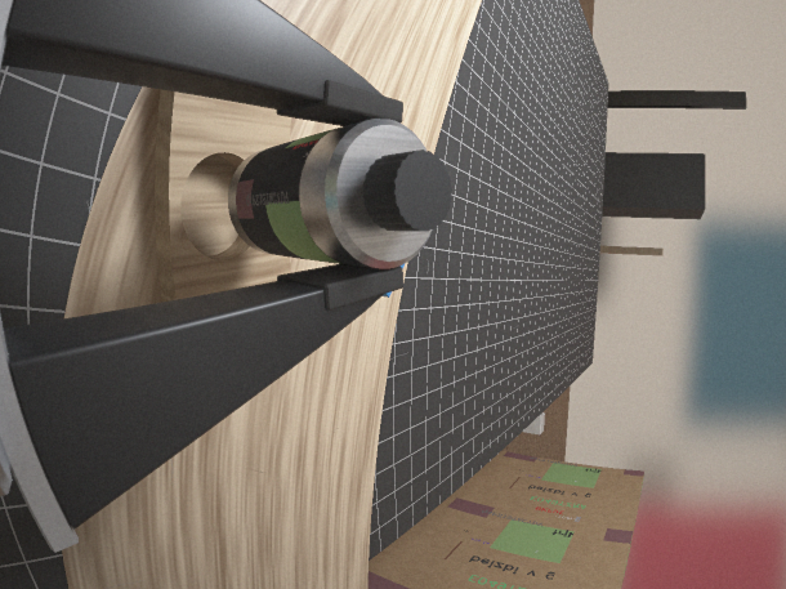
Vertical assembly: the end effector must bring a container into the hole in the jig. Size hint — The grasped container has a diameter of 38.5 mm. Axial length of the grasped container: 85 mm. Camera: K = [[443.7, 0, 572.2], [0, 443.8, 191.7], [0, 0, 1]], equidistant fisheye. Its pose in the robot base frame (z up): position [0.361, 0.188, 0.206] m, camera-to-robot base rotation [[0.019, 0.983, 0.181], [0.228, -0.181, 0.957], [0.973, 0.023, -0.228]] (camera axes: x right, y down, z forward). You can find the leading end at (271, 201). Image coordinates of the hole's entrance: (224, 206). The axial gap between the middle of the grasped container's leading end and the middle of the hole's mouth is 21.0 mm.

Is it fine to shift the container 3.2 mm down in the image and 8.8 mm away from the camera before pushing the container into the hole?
Not yet. That move goes the wrong way. Tilt the container's rear end 3° down in the image and 13° away from the camera, pivoting on its leading end. Move the container 3.2 mm down in the image and 8.8 mm toward the camera. Then guide it straight in.

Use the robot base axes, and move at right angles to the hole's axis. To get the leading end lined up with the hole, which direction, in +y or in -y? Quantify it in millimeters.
-y, 9.3 mm

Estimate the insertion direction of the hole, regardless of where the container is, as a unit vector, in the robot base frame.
[0.00, 0.00, -1.00]

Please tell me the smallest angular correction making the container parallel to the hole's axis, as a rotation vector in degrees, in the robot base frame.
[-12, 6, 0]
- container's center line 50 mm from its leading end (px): (342, 196)
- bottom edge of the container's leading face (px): (270, 248)
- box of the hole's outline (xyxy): [181, 152, 263, 260]
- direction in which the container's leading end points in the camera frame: [-0.90, 0.05, 0.44]
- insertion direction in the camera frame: [-0.97, -0.02, 0.23]
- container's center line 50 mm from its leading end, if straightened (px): (369, 207)
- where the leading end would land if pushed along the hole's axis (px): (242, 199)
